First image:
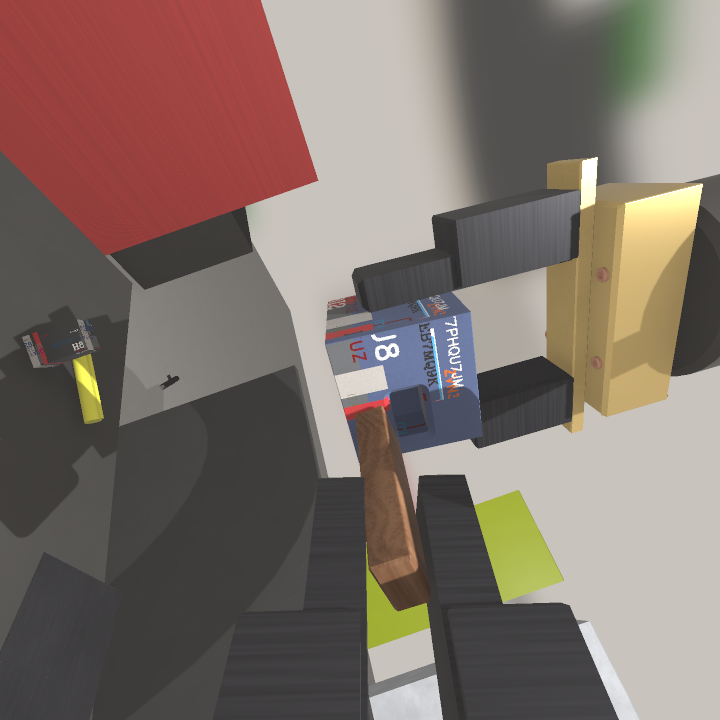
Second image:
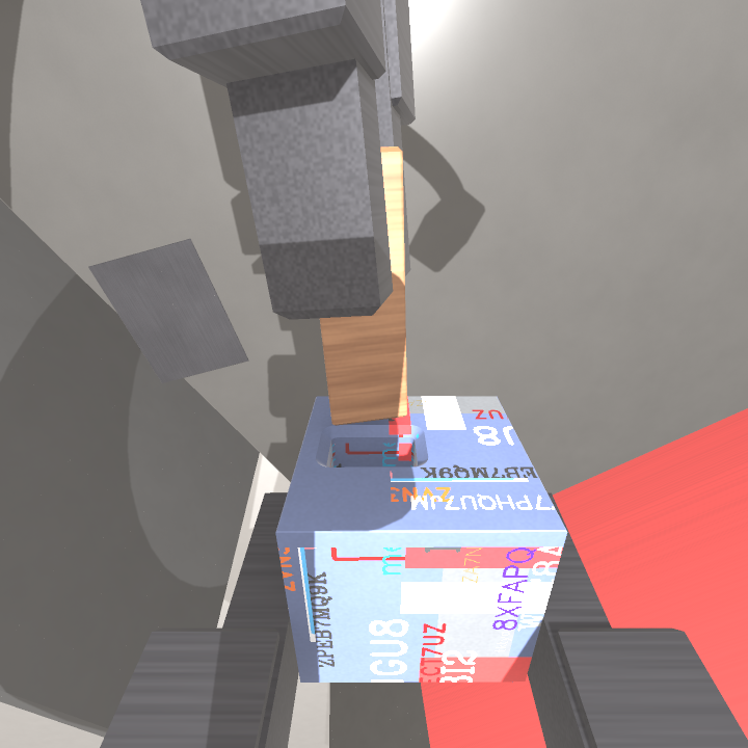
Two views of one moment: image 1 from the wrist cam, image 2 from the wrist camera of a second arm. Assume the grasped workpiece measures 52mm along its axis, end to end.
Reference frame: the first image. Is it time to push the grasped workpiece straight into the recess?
Not yet. Tilt the grasped workpiece's rear end 2.4 degrees nearer to the camera, pivoting on its tip. Roll it 9.6 degrees clockwise, as seen from its rear end. Shift the grasped workpiece 11.2 mm to the right and 1.2 mm nearer to the camera. Then guide it straight in.
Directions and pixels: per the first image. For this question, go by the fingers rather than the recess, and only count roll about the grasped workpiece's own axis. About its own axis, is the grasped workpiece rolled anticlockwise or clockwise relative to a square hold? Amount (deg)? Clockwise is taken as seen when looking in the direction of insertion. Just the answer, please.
20.5 degrees anticlockwise
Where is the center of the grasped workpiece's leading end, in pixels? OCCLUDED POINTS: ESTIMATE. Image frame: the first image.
[377, 428]
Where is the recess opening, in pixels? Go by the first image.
[410, 416]
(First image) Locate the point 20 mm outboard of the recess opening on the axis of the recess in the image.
[422, 456]
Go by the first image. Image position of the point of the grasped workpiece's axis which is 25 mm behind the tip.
[387, 486]
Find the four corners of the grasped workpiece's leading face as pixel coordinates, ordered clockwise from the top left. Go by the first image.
[357, 414], [380, 406], [396, 440], [374, 448]
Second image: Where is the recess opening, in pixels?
[372, 444]
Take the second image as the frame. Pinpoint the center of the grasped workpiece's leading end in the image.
[367, 412]
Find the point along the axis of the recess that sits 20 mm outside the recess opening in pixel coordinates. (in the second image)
[371, 354]
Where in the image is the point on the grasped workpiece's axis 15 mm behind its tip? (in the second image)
[363, 351]
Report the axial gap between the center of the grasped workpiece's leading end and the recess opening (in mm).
0.8
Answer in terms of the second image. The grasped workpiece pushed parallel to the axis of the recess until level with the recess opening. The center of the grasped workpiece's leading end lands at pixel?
[367, 415]
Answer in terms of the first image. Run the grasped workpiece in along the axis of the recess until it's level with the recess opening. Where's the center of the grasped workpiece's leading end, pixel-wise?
[377, 426]
